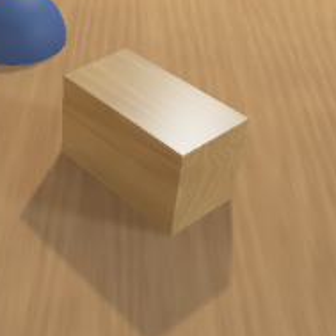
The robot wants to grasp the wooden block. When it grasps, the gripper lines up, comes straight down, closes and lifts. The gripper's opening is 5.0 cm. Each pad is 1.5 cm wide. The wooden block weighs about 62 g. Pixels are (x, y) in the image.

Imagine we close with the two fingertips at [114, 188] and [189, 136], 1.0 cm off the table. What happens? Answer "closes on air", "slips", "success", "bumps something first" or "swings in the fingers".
success
